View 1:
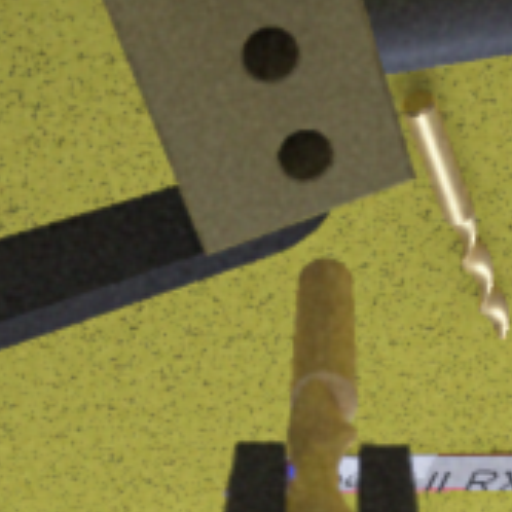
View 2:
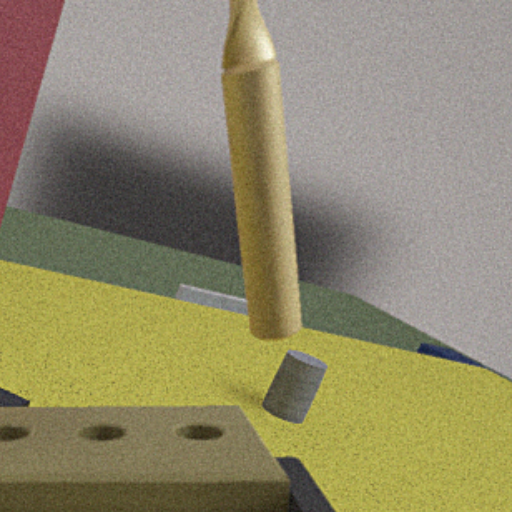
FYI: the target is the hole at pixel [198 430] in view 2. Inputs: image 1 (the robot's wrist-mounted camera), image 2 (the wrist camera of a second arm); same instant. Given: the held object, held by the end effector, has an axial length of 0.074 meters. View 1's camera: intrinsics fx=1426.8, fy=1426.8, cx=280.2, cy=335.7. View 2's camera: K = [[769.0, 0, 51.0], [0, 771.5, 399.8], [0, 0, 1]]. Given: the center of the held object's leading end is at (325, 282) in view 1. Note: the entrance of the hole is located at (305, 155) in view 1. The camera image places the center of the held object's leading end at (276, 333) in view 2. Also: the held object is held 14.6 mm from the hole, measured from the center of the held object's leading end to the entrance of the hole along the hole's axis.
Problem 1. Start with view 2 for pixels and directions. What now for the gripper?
Swing the held object's rear end 9° to the right and 10° further from the camera, pivoting on its leading end. Move the held object 9.5 mm to the left and 1.0 mm further from the camera. Then push it straight in.
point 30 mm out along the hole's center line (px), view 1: (353, 272)
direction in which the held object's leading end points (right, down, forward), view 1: [0.03, -0.39, 0.92]
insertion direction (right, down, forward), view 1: [-0.15, -0.51, 0.85]
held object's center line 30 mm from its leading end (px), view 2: (252, 92)
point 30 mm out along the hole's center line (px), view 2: (208, 212)
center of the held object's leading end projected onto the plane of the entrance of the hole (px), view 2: (268, 438)
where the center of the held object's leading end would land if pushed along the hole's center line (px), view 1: (304, 226)
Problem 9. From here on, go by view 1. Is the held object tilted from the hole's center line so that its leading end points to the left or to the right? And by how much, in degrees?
right, 7°
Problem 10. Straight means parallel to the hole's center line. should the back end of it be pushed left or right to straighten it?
right
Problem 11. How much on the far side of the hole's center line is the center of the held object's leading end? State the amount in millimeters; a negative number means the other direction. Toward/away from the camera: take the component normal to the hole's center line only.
+9.0
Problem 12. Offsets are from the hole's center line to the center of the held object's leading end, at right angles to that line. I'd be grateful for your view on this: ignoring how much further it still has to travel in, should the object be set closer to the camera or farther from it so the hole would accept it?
closer
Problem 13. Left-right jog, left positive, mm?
-3.3 mm
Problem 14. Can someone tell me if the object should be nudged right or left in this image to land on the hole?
It should be nudged right.
